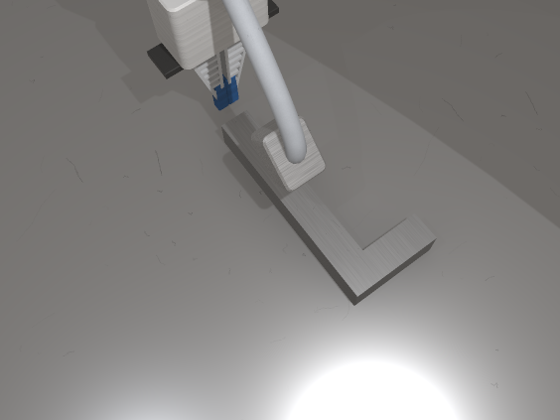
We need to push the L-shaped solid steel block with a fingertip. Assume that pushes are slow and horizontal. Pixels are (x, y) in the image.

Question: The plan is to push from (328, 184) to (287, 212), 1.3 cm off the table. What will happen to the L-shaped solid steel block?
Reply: It slides, and turns counterclockwise by about 20° (seen from above).
